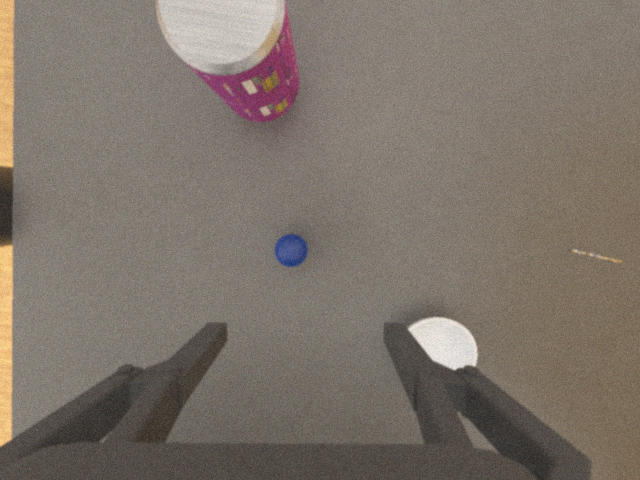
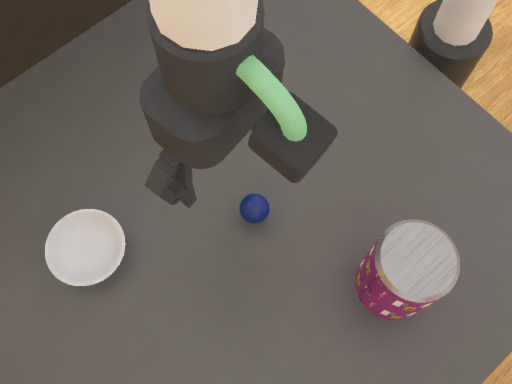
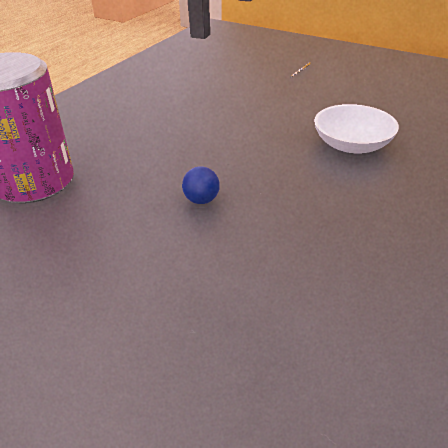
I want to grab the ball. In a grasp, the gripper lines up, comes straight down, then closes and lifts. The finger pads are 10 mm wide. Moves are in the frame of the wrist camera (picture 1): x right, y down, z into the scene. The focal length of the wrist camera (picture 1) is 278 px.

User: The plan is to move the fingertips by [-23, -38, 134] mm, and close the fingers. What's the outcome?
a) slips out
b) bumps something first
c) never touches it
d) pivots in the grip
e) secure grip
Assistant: e

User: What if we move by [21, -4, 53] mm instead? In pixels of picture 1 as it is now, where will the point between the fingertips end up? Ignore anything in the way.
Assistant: [340, 300]

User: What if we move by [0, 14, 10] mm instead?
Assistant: [306, 352]

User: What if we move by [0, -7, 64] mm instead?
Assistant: [309, 293]
